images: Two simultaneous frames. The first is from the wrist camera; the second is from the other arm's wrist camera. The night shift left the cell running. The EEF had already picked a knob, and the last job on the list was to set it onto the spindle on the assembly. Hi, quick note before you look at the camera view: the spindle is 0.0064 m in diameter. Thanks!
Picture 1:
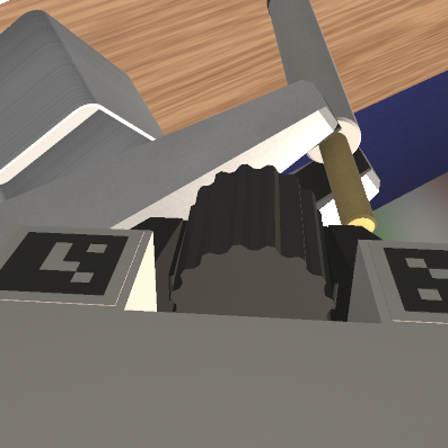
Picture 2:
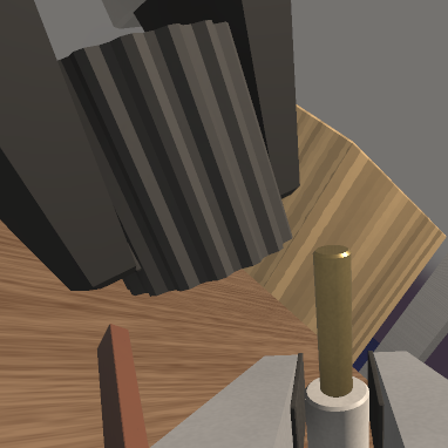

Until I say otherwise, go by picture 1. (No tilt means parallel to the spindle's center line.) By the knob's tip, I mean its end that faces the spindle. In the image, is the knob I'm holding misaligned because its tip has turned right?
Yes
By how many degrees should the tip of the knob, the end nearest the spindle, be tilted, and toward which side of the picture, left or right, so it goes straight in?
3.8° to the left
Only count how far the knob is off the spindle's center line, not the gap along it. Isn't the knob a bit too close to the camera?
Yes
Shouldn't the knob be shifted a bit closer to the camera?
No
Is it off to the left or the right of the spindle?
left
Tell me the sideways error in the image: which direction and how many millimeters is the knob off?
Left, 18.4 mm
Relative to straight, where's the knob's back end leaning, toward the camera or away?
It's leaning toward the camera.
